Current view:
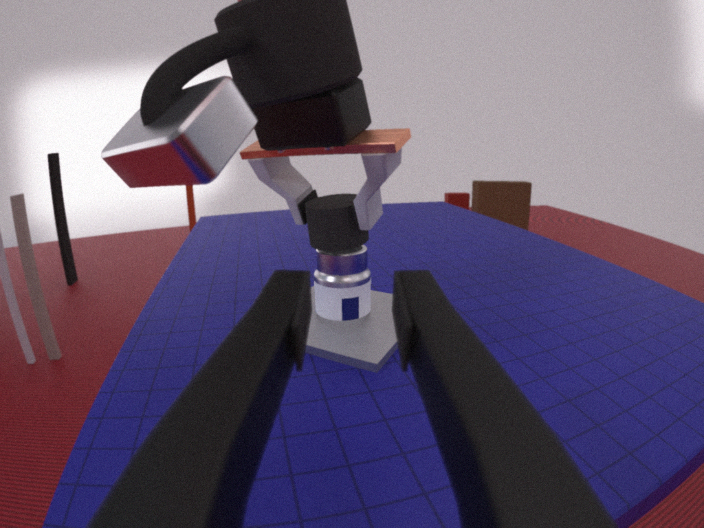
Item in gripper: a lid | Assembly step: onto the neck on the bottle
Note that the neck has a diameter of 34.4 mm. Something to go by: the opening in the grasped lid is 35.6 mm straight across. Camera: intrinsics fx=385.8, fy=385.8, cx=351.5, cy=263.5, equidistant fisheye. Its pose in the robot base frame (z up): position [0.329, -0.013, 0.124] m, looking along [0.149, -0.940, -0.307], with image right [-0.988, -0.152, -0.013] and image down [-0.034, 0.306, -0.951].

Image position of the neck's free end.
(341, 247)
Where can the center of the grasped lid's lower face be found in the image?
(339, 240)
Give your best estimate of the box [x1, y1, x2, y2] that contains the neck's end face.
[317, 241, 366, 254]
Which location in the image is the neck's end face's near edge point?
(341, 254)
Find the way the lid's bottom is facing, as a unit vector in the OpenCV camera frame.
[0.09, 0.91, 0.39]
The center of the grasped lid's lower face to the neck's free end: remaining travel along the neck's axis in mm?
5 mm
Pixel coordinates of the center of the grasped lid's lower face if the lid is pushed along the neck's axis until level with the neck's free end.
(339, 247)
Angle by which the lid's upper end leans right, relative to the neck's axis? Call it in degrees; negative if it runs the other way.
-5
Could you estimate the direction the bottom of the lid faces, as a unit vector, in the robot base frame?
[-0.07, -0.10, -0.99]
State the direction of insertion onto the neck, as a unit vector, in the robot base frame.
[0.00, 0.00, -1.00]
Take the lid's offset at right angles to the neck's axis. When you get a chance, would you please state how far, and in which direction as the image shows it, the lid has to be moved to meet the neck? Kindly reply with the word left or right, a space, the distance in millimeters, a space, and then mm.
right 1 mm
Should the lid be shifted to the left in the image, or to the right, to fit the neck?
It should be shifted to the right.
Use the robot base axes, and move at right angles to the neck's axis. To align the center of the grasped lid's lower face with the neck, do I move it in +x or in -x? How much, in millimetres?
2 mm -x
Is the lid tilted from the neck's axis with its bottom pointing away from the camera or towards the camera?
away
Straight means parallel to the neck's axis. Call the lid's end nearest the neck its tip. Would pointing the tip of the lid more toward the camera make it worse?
No
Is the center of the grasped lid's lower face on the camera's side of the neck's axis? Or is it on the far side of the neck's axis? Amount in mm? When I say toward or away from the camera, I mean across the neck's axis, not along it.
Hard to tell from this view: probably between 7 mm to the camera's side and 4 mm to the far side. A closer look or another angle would help.
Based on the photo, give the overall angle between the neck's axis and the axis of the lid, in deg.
7
